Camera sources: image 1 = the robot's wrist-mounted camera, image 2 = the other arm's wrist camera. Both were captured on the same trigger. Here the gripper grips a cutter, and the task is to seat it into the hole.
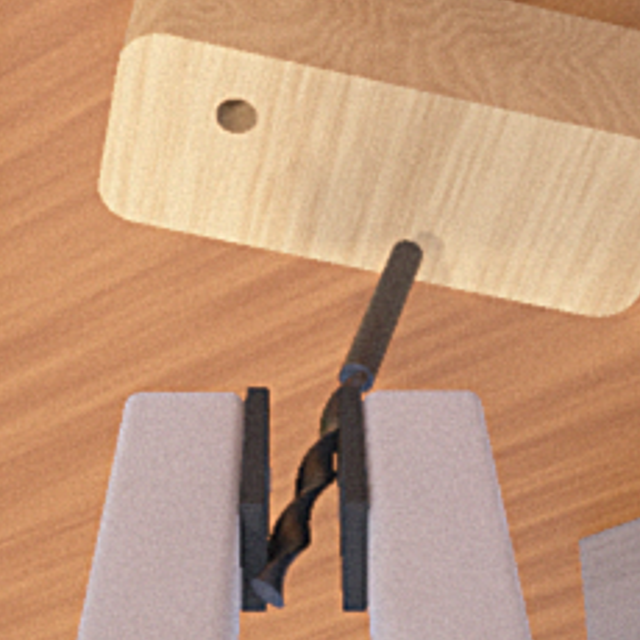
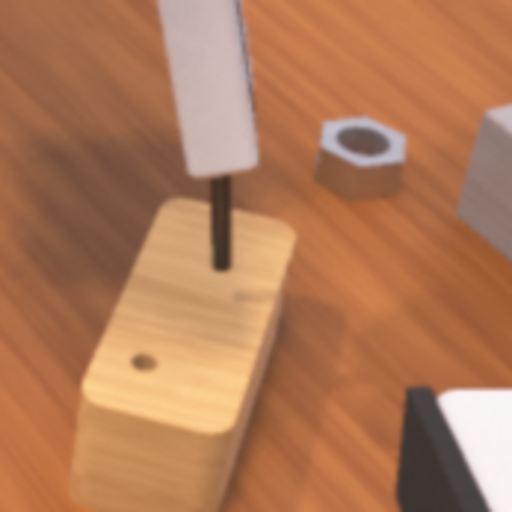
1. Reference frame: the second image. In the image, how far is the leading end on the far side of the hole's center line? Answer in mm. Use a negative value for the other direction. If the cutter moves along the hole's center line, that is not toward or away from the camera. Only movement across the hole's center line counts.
22.2
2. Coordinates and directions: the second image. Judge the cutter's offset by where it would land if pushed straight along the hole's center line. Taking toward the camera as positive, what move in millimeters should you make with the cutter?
22.2 mm
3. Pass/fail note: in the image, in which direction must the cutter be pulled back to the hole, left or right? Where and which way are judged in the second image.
Left
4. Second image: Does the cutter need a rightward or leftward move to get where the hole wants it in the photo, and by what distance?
Leftward, 11.2 mm
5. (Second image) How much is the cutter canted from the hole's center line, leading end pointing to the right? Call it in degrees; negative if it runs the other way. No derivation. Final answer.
8
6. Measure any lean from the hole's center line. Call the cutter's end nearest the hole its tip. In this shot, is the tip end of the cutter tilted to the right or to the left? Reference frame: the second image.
It's tilted to the right.
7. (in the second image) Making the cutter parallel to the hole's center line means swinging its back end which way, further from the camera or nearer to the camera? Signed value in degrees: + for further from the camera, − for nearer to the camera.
12
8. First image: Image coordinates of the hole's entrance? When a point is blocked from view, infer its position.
(236, 116)
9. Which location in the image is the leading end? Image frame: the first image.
(407, 252)
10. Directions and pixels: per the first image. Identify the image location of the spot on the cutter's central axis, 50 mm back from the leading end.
(303, 508)
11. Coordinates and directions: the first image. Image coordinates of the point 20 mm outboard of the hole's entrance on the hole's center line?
(219, 219)
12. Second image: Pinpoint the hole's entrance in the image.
(144, 362)
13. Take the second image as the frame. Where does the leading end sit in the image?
(221, 266)
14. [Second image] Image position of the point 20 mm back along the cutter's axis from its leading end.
(220, 191)
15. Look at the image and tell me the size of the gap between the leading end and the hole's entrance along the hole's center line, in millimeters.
8.4 mm
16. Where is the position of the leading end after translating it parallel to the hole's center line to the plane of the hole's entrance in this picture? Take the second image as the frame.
(215, 301)
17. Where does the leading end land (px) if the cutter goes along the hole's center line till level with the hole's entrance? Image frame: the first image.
(408, 209)
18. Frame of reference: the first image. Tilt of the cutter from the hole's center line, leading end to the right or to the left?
Right
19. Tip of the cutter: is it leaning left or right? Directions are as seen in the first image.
Right.
